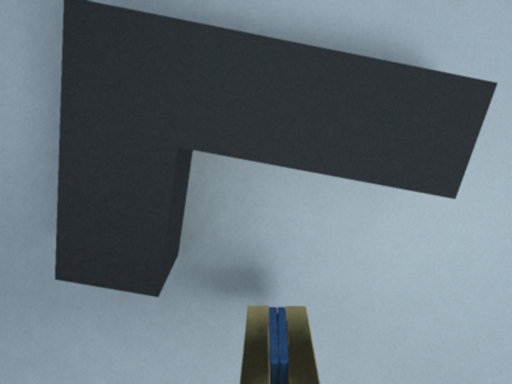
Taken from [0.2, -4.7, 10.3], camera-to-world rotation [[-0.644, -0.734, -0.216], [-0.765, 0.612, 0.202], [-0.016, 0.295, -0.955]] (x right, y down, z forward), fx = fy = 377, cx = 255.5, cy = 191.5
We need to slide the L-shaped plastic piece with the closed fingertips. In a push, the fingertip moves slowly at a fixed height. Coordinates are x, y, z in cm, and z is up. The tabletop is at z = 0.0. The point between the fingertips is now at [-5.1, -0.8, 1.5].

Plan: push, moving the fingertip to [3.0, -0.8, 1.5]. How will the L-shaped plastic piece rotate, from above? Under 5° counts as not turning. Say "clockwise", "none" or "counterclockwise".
clockwise
